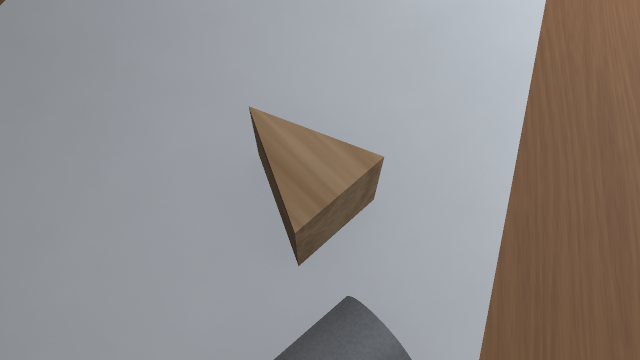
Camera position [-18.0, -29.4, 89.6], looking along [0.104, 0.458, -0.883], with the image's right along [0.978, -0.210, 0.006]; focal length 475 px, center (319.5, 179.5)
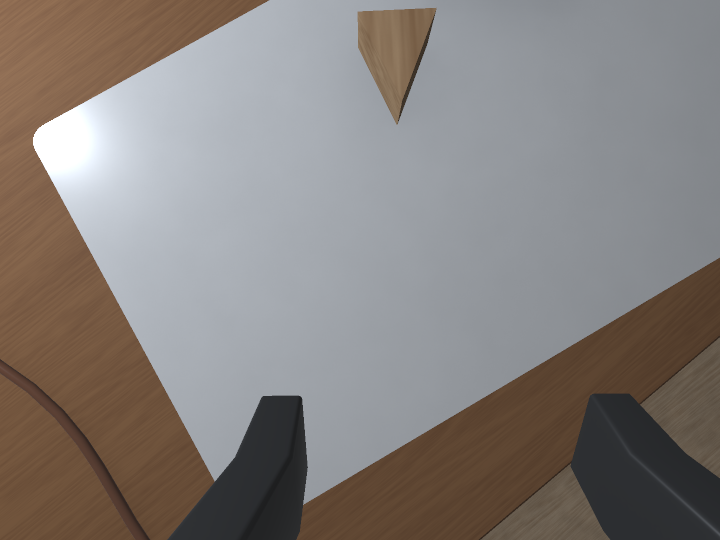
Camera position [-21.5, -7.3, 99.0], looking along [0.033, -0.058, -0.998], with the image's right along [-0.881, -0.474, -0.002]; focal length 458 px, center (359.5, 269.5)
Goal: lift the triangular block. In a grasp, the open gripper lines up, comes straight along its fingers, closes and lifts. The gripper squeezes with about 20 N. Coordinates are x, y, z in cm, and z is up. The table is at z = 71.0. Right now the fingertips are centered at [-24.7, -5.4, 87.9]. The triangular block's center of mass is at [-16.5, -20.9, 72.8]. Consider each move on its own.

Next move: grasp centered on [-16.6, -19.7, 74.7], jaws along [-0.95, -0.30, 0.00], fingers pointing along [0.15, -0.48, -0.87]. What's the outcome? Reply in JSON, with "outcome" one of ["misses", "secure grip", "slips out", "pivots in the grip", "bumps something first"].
{"outcome": "slips out"}

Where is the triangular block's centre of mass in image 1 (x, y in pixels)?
[309, 185]

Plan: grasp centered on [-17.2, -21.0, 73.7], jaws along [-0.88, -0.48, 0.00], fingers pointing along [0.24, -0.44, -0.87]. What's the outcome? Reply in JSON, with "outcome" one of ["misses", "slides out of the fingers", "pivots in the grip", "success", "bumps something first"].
{"outcome": "success"}

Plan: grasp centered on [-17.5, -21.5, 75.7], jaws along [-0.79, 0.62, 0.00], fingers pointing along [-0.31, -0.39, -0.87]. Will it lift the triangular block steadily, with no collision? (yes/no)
no

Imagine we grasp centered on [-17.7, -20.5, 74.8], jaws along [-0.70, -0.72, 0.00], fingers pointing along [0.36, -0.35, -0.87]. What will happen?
It slips out of the fingers as they lift.

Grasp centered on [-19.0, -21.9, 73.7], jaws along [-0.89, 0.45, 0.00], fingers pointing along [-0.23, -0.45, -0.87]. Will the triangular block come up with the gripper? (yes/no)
no

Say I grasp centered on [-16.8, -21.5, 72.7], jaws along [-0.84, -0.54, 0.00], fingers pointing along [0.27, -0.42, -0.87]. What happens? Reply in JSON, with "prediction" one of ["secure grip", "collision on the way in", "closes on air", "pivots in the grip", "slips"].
{"prediction": "secure grip"}

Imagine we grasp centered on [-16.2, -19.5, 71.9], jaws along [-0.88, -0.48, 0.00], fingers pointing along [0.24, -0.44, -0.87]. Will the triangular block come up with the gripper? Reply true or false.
true

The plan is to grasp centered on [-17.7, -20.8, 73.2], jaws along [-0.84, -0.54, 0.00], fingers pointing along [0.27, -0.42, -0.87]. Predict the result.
It's held firmly, and lifts cleanly.

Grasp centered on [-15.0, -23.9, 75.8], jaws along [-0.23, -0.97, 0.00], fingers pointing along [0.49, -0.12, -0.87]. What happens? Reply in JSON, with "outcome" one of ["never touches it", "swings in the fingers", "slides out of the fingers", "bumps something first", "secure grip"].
{"outcome": "never touches it"}

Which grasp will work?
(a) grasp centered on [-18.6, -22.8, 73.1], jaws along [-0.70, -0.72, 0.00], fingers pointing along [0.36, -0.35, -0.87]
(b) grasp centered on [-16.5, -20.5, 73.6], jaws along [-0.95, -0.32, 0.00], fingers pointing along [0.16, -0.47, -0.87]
(b)
